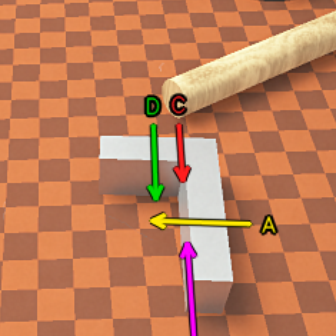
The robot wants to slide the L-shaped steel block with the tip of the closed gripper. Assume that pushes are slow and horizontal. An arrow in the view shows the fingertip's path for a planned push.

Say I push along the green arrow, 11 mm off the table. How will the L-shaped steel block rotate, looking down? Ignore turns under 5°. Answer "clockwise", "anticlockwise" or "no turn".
anticlockwise
